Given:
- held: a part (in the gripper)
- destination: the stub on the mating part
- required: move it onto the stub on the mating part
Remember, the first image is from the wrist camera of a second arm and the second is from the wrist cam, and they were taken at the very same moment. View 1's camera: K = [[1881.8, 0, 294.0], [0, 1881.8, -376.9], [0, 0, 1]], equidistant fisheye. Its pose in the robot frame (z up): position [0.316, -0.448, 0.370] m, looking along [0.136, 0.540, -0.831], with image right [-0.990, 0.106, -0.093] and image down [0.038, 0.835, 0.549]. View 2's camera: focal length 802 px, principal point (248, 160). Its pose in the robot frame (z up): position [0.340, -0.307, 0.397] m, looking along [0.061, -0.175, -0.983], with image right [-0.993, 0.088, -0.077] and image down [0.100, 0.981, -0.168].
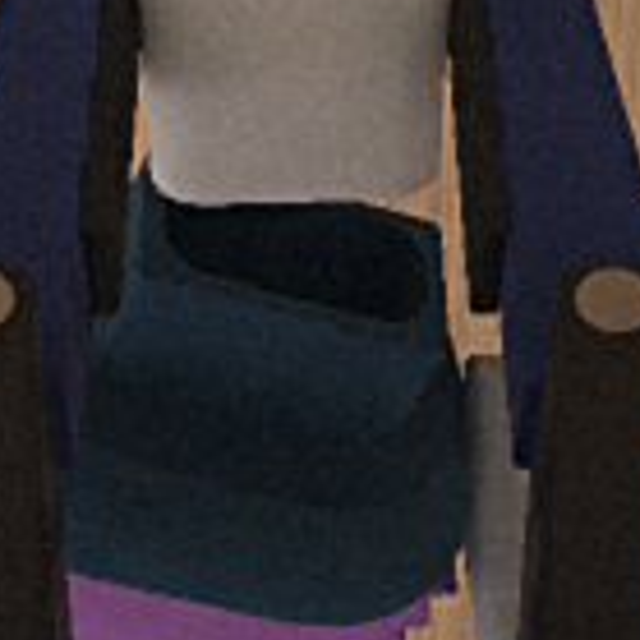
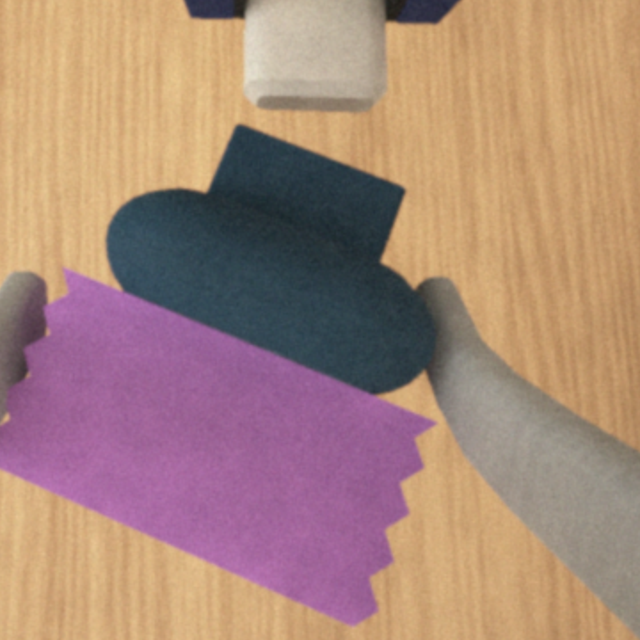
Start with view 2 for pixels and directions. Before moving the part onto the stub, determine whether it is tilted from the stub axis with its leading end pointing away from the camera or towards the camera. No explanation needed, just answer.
Away
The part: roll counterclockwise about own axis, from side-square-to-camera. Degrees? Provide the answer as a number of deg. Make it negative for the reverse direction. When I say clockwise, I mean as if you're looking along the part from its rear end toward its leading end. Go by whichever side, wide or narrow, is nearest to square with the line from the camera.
1
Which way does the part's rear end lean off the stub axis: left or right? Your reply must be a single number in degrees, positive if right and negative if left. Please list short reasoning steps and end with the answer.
Leading end at (316, 168)
50 mm back along its center line: (187, 493)
If it were straight, that would be at (318, 519)
The difference has a component of 129.4 px left
At about 7.24 px/mm, that's 129.4 / 7.24 = 17.9 mm
Its rear end leans asin(17.9 / 50) = 21° that way, so its leading end points right
Answer: -21
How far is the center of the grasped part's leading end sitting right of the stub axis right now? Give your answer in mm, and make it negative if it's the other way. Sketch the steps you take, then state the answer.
Leading end at (316, 168), stub at (315, 104)
Gap along the axis ≈ 10.1 mm
Pushed straight on, it lands at (316, 106)
Its miss has a component of 1.1 px right
Scale that way ≈ 6.42 px/mm
Offset = 1.1 / 6.42 = 0.2 mm
Answer: 0.2
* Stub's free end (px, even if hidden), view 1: (294, 168)
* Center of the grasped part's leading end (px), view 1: (298, 246)
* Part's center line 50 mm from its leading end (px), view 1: (114, 564)
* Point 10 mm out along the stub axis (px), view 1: (295, 253)
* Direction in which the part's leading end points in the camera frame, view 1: [0.36, -0.83, -0.42]
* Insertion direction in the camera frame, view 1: [0.00, -0.88, -0.48]
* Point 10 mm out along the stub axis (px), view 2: (315, 166)
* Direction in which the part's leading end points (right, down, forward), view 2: [0.38, -0.89, 0.27]
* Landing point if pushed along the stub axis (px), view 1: (298, 160)
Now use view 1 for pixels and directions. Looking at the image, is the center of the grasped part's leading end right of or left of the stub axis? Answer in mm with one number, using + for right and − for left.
0.3
